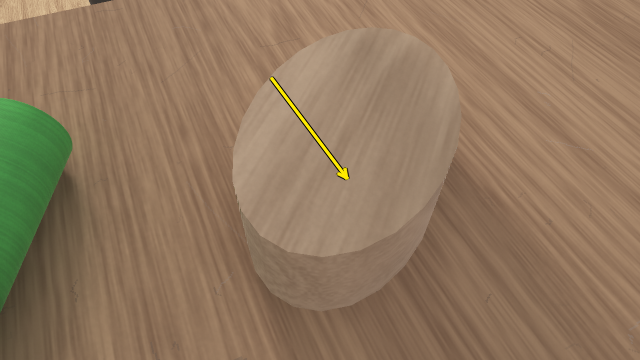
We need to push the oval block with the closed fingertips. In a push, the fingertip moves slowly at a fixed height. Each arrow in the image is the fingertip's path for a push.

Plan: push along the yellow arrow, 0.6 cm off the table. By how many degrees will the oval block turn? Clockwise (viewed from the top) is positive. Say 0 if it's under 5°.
0
